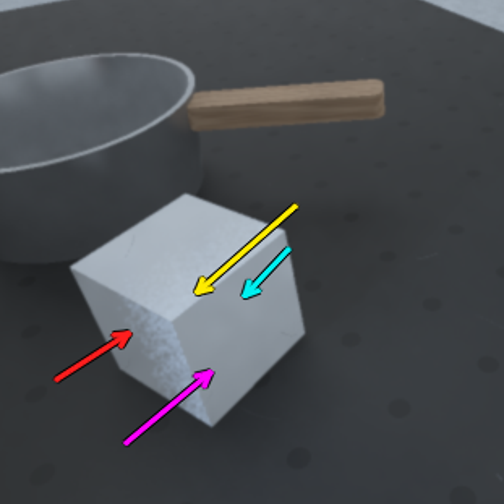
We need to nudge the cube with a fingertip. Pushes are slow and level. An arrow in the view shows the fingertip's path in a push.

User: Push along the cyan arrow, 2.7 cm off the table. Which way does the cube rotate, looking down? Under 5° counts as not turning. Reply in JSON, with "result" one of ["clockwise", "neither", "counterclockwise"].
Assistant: {"result": "clockwise"}
